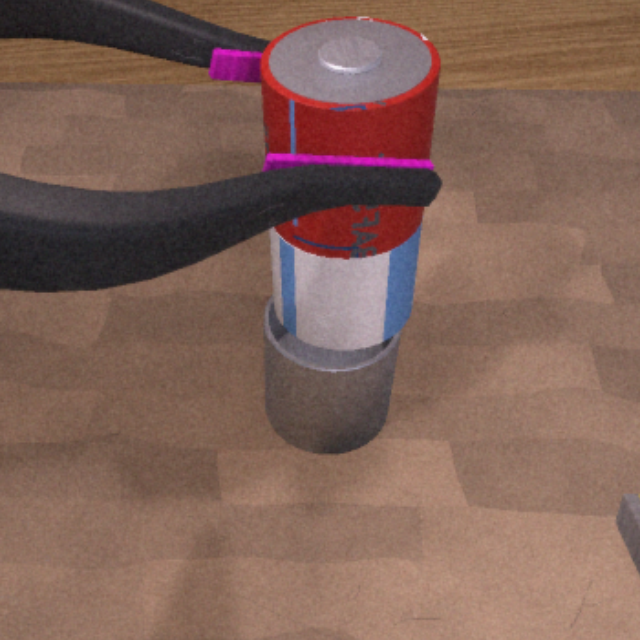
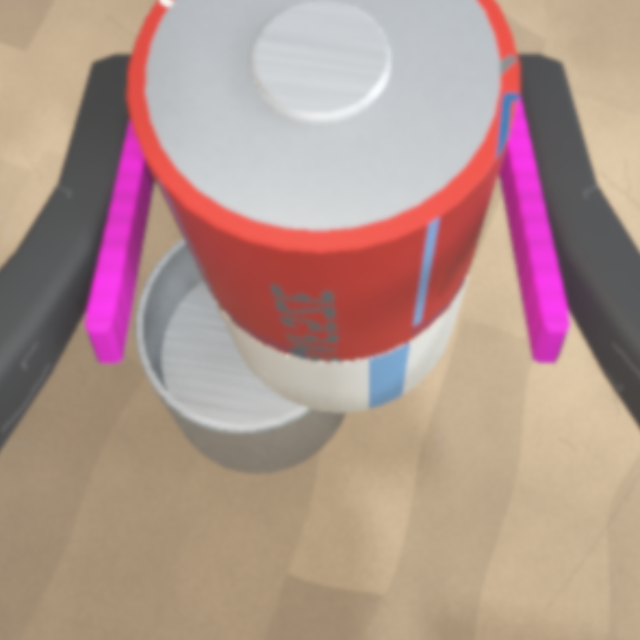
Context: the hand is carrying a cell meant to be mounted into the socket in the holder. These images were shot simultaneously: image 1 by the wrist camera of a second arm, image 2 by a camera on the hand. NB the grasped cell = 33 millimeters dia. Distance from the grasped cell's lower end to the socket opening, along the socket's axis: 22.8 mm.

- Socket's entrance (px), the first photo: [332, 317]
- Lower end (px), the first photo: [342, 300]
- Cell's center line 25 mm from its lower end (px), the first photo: [345, 216]
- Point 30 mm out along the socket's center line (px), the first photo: [338, 232]
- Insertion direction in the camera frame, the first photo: [0.00, 0.62, 0.79]
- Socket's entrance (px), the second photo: [246, 316]
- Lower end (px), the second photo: [340, 294]
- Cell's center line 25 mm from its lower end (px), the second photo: [335, 228]
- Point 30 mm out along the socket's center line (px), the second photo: [230, 247]
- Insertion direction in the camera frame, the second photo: [0.00, 0.50, 0.87]
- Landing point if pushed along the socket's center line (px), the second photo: [339, 341]
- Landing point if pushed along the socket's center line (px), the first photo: [337, 362]

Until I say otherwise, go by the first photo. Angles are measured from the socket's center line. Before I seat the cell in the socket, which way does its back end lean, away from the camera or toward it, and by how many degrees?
Away from the camera, by 2 degrees.

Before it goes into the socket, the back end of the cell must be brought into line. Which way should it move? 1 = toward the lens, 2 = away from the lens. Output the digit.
1

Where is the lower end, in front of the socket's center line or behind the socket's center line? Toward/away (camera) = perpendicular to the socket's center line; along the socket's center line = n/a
In front
